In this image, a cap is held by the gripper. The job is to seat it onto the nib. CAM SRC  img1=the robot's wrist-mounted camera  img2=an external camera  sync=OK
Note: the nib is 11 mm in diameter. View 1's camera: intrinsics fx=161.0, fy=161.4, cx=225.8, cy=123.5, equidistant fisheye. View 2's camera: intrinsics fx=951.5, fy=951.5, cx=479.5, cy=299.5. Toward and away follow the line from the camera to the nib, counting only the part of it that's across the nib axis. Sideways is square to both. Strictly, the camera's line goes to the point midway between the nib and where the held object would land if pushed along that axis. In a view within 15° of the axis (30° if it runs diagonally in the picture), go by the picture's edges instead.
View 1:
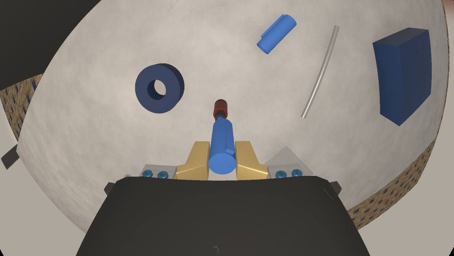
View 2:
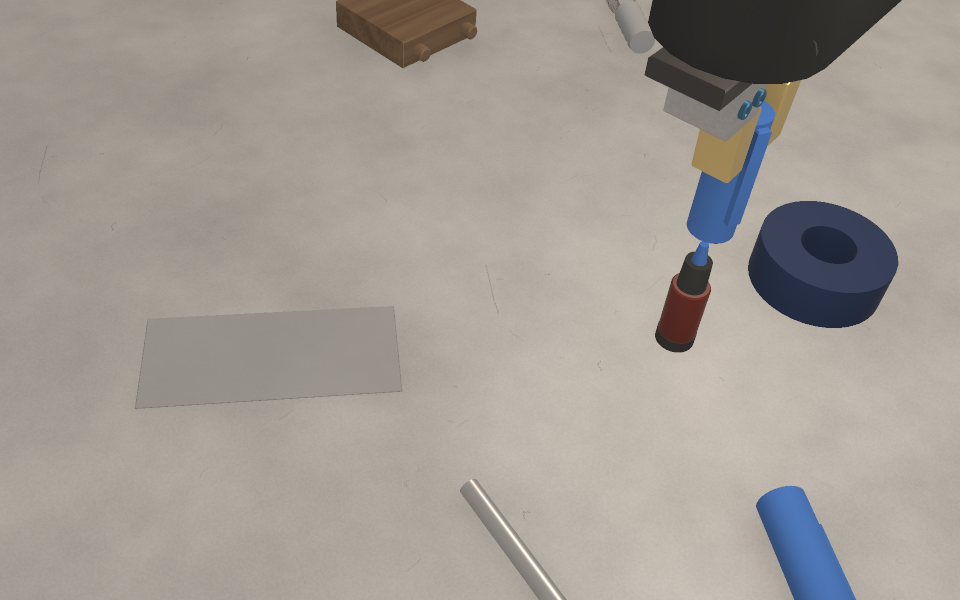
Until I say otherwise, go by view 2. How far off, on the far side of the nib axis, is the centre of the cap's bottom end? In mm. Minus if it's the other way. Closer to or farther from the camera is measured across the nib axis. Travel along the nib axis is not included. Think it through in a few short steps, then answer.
View 2: leading end at (710, 228), nib at (704, 244)
View 1: leading end at (222, 127), nib at (220, 123)
Let g be the gap along the axis, d the offset away from view 2's camera, and s the offset to the right in view 2
s ≈ 0.2 mm
In view 2 it looks 5.7 mm out along the axis: 0.77 g + 0.64 d = 5.7
In view 1 it looks 2.4 mm across the axis (right is positive): -0.92 d - 0.38 s = 2.4
Solving: g = 9.6 mm, d = -2.7 mm
=> -2.7
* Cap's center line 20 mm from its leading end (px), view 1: (222, 139)
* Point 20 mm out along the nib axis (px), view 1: (219, 134)
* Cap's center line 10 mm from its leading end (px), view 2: (717, 205)
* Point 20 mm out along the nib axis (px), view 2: (718, 200)
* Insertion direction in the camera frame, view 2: [-0.07, 0.69, 0.72]
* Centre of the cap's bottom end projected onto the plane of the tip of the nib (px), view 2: (703, 249)
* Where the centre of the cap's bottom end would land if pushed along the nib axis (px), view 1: (222, 122)
